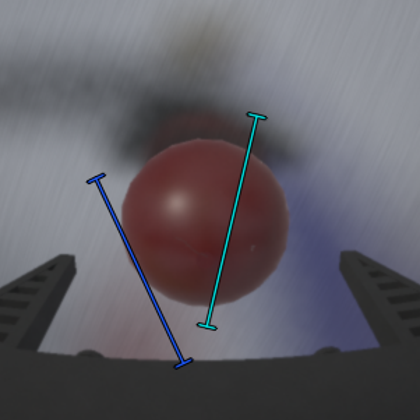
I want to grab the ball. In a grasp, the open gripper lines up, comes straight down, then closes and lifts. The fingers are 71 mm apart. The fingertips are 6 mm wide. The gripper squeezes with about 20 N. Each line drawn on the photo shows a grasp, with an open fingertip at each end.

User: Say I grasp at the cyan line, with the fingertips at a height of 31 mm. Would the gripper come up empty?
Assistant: No
